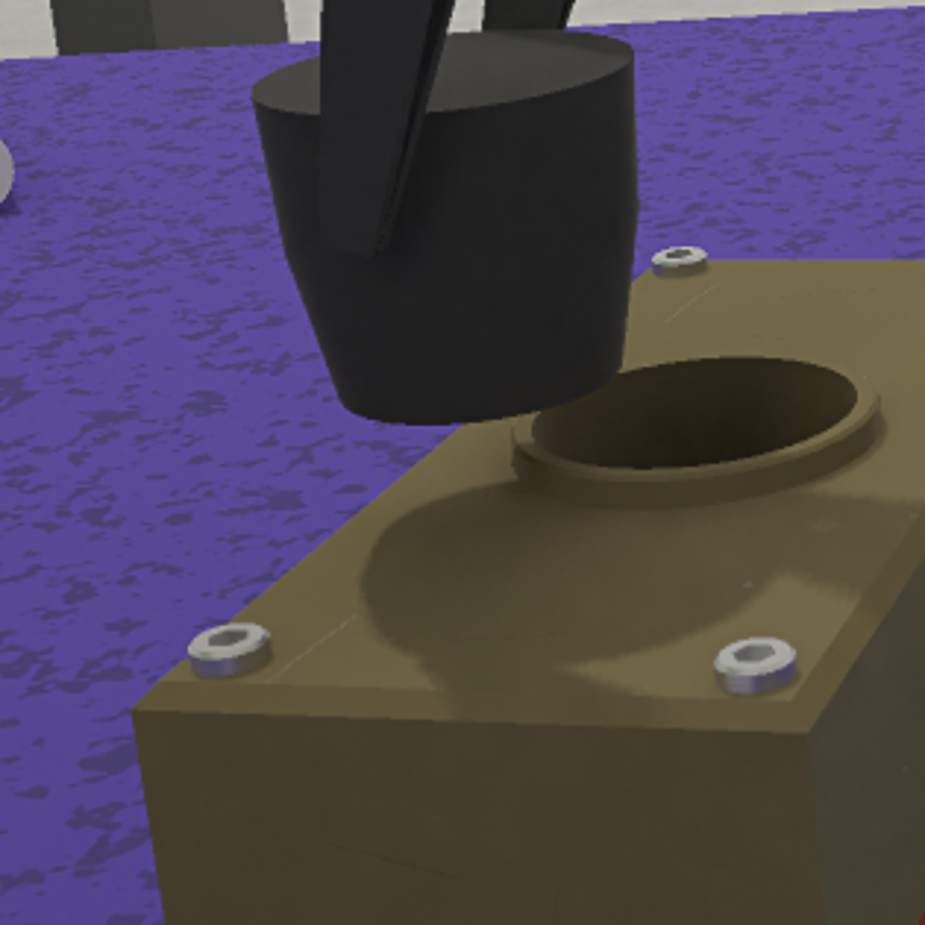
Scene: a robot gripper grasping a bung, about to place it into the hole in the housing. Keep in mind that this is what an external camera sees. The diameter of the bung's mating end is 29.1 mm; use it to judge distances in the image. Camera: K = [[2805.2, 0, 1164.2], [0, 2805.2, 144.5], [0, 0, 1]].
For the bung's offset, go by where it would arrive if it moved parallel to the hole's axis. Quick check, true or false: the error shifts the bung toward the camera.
True
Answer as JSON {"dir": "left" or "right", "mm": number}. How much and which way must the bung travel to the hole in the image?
{"dir": "right", "mm": 17.9}
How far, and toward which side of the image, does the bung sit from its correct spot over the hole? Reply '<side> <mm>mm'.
left 17.9mm
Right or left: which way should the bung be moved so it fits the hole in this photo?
right
